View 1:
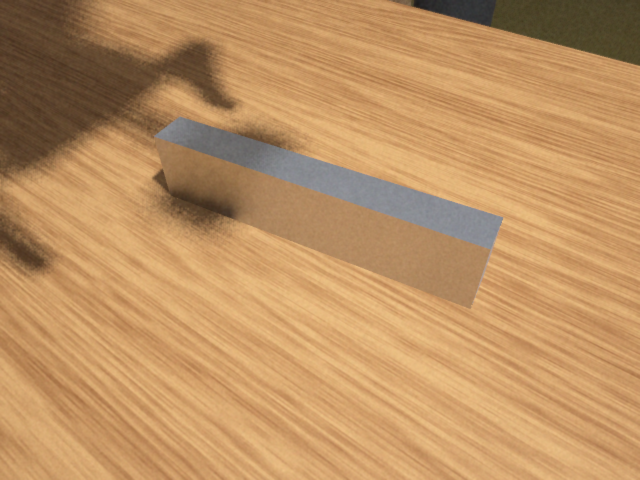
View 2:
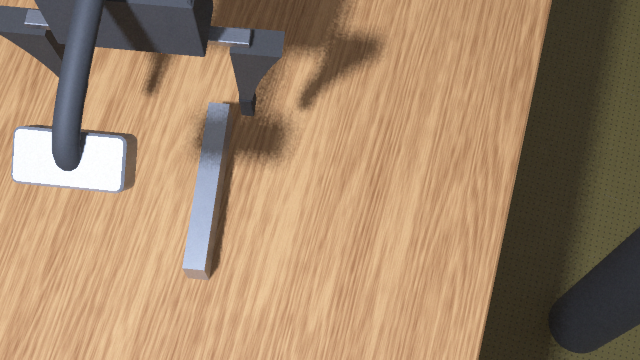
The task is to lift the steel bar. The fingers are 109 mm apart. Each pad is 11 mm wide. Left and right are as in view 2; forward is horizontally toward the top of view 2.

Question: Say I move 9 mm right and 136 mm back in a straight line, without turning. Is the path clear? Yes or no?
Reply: Yes
